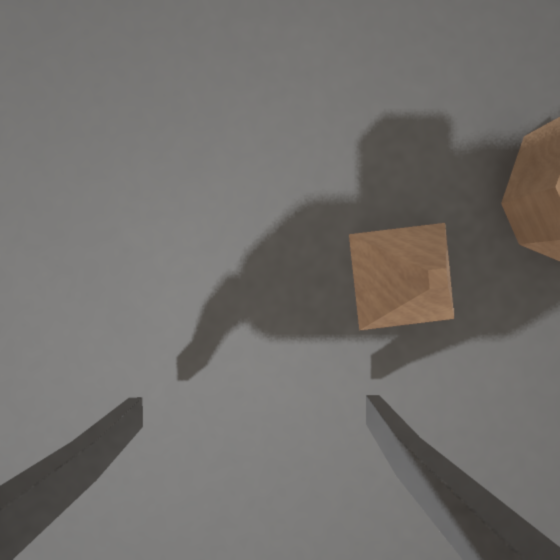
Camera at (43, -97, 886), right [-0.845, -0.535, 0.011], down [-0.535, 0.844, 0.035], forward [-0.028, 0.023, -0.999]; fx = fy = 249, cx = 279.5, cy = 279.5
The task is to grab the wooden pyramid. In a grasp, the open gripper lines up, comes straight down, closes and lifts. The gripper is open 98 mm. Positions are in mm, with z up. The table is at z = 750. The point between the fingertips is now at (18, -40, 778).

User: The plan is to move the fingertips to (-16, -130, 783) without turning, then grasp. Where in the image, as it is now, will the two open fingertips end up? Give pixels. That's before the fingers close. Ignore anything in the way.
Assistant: (322, 281) and (556, 280)

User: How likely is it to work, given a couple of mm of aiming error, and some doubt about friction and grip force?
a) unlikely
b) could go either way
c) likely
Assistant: a

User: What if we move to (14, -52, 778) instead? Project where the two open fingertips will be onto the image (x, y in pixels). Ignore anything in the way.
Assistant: (165, 393) and (388, 391)

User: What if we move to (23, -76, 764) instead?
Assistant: (189, 330) and (388, 328)

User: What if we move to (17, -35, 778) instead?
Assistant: (140, 422) and (363, 420)

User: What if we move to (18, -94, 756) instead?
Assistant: (220, 301) and (407, 300)
